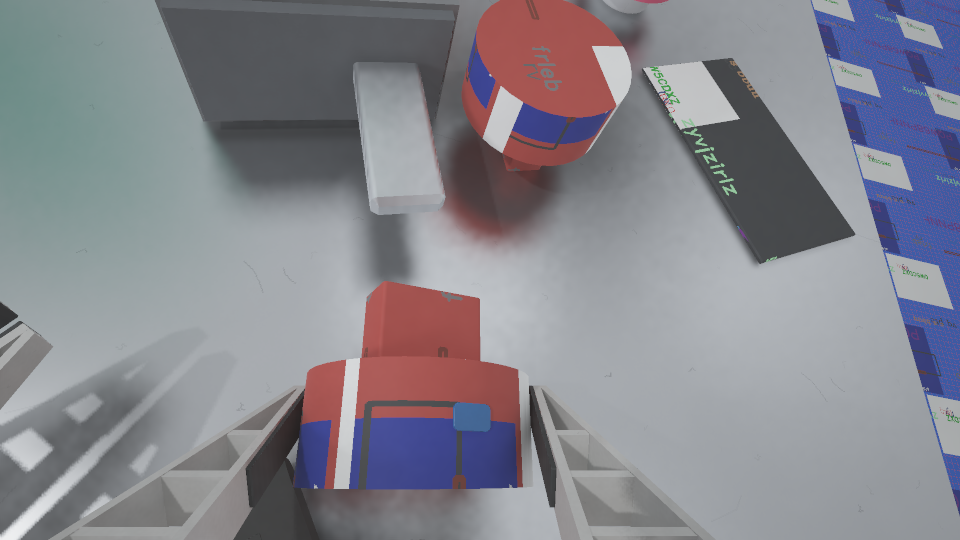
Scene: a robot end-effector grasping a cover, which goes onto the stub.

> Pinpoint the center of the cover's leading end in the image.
[423, 297]

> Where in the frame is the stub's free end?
[409, 209]

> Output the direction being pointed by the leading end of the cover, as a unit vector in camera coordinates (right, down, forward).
[0.00, -0.92, 0.39]

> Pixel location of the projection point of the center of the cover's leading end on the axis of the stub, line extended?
[423, 297]

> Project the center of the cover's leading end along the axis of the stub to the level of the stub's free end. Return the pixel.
[409, 209]

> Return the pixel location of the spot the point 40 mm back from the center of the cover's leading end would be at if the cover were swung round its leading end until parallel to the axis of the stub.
[450, 457]

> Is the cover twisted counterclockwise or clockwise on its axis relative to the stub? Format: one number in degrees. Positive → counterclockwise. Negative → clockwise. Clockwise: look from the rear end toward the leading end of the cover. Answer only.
-17

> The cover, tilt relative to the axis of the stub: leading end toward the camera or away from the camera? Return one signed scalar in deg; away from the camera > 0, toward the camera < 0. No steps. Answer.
-1

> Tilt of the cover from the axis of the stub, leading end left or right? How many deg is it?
Right, 11 degrees

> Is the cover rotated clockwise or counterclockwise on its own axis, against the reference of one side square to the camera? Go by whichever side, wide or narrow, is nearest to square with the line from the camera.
Clockwise

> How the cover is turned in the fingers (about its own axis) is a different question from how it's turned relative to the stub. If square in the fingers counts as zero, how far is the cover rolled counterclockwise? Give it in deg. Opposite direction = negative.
-29
